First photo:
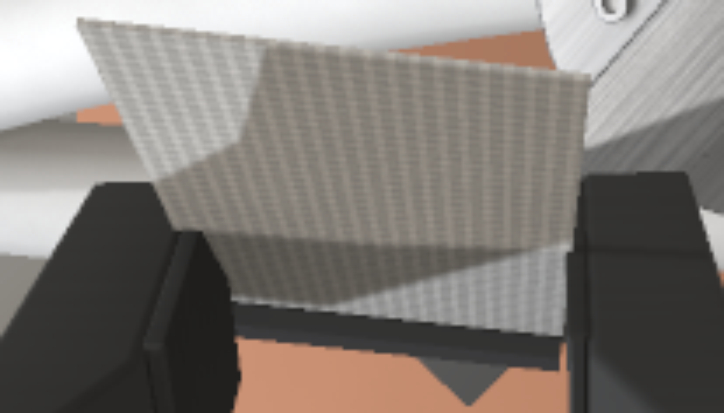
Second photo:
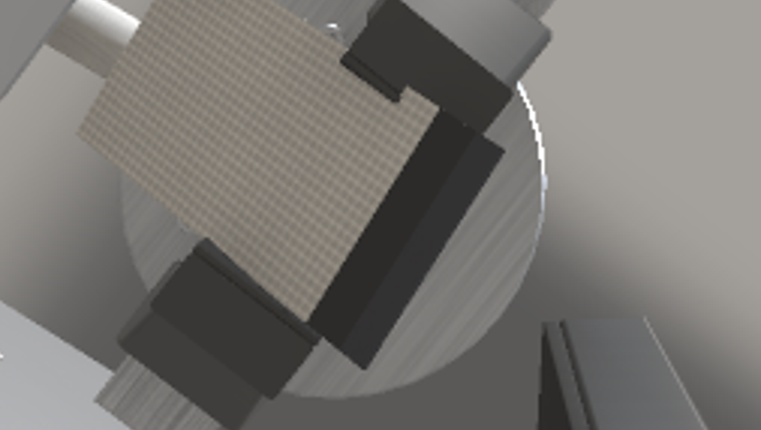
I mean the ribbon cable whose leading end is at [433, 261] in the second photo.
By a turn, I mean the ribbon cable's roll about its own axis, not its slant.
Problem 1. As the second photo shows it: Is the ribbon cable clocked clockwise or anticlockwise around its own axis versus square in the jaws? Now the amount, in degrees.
Anticlockwise, 7°

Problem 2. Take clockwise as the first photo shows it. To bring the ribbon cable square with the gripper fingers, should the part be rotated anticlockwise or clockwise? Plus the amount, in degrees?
Anticlockwise, 7°

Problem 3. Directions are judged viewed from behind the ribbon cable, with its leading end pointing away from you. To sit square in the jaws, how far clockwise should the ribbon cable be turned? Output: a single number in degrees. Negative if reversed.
-7

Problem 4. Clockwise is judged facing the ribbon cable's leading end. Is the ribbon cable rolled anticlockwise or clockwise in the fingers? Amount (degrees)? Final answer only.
Anticlockwise, 7°

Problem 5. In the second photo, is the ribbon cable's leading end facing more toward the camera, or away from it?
Toward
